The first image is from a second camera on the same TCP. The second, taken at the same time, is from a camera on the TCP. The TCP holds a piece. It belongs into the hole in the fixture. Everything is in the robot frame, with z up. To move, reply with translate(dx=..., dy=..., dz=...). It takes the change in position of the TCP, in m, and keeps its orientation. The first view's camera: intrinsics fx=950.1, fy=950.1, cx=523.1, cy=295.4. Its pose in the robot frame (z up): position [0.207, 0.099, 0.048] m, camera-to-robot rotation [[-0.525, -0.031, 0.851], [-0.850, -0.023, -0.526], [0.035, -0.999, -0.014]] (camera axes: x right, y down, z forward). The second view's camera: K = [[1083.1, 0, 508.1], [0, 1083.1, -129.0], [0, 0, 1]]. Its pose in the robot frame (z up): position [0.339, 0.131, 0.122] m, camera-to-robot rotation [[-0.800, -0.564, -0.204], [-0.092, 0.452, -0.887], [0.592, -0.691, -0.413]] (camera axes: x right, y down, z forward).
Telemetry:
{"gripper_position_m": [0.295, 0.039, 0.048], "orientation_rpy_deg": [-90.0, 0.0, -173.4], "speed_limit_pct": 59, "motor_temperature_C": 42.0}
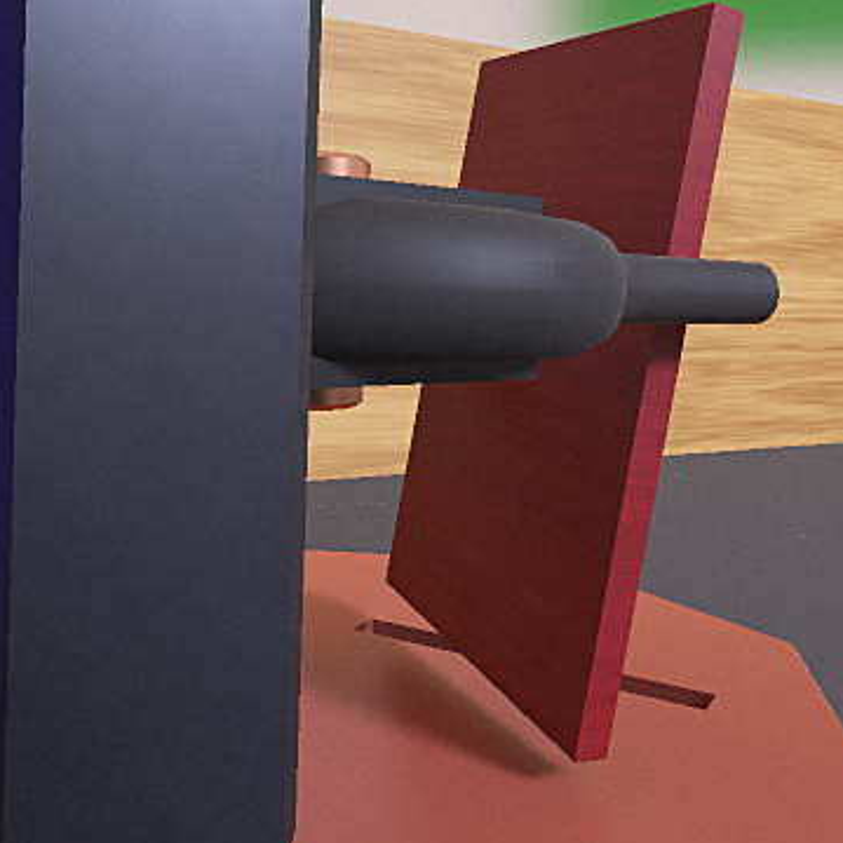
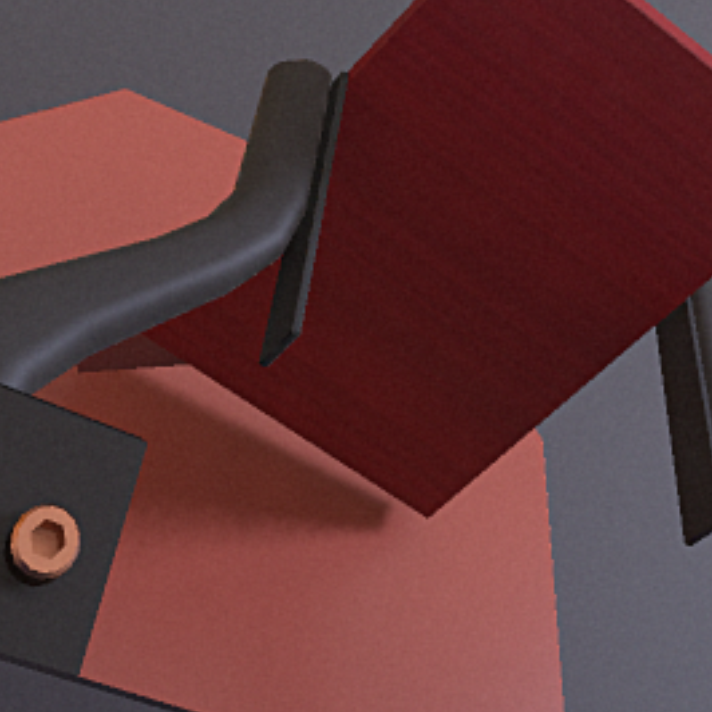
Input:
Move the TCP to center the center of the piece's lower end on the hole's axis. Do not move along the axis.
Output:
translate(dx=0.005, dy=-0.009, dz=0.000)
